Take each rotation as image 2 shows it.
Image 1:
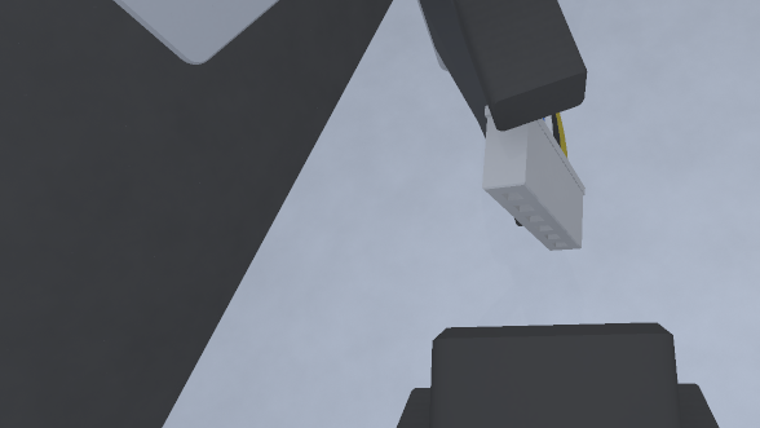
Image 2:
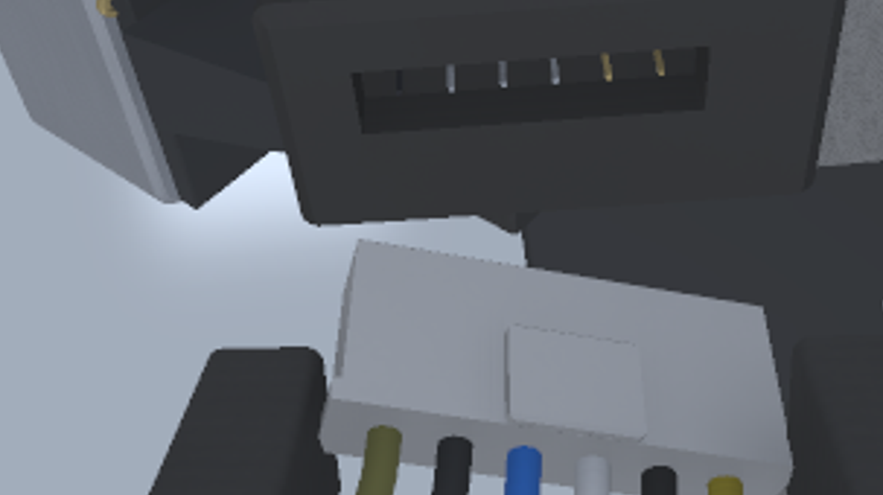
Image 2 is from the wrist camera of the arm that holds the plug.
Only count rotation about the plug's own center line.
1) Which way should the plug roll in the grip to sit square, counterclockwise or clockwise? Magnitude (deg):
Counterclockwise, 18°
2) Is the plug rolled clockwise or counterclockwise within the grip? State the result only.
Clockwise
